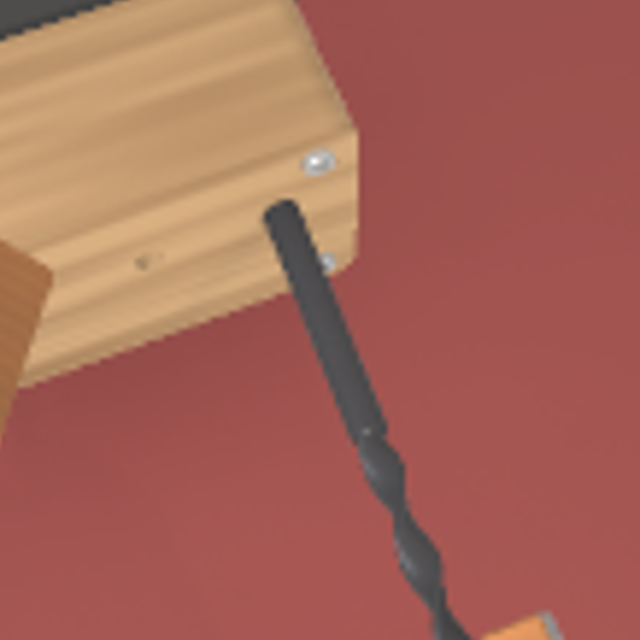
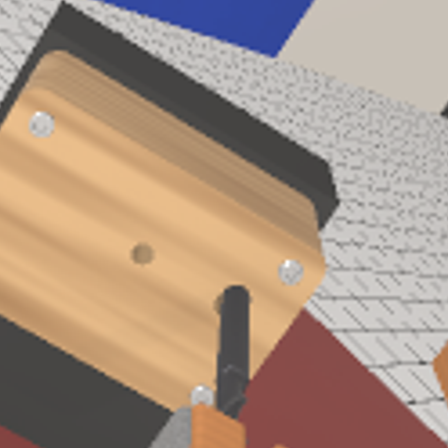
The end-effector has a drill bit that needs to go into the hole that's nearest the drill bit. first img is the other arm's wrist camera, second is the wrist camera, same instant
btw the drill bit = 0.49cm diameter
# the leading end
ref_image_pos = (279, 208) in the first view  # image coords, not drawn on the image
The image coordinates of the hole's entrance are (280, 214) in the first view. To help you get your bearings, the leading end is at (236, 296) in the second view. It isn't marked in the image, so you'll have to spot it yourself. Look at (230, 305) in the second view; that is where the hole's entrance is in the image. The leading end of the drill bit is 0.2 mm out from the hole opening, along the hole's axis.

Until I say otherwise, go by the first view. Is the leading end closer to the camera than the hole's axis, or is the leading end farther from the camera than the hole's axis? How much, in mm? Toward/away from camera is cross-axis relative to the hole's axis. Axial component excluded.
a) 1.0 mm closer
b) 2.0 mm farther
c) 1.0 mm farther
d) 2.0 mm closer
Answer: d
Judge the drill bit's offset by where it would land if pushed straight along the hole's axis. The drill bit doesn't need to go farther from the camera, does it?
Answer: Yes, it does.
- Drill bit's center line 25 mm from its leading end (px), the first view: (347, 378)
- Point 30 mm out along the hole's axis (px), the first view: (370, 415)
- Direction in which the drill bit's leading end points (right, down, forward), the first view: [-0.35, -0.84, 0.42]
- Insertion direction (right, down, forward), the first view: [-0.38, -0.83, 0.42]
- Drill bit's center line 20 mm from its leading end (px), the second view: (233, 345)
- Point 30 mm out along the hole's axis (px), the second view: (232, 386)
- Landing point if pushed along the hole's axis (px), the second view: (236, 296)
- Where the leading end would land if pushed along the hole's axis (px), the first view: (278, 207)
